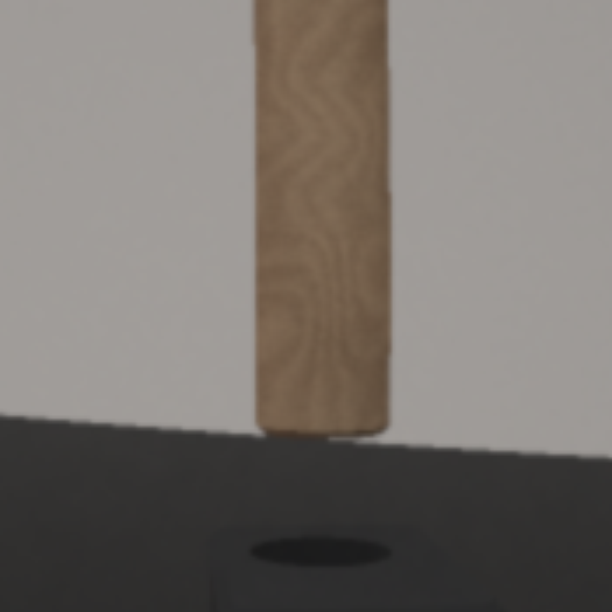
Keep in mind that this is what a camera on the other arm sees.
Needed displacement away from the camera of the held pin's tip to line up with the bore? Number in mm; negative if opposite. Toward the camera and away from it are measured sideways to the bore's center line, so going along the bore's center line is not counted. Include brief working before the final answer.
Tip at [322, 432], bore at [320, 551]
Gap along the axis ≈ 11.3 mm
Pushed straight in, it lands at [320, 541]
Its miss has a component of 9.5 px further from the camera
Scale that way ≈ 2.02 px/mm
Offset = 9.5 / 2.02 = 4.7 mm
=> -4.7

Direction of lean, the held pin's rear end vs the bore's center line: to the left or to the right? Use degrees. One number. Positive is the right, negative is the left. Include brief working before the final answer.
Tip at [322, 432]
30 mm back along its center line: [322, 136]
If it were straight, that would be at [322, 136]
The difference has a component of 0.0 px to the left
At about 9.86 px/mm, that's 0.0 / 9.86 = 0.0 mm
Its rear end leans asin(0.0 / 30) = 0° that way
=> 0
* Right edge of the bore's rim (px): [392, 551]
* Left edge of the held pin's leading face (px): [263, 432]
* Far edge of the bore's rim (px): [321, 537]
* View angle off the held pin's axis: 83°
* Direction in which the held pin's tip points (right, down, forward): [0.00, 1.00, 0.03]
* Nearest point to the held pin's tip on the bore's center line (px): [322, 437]
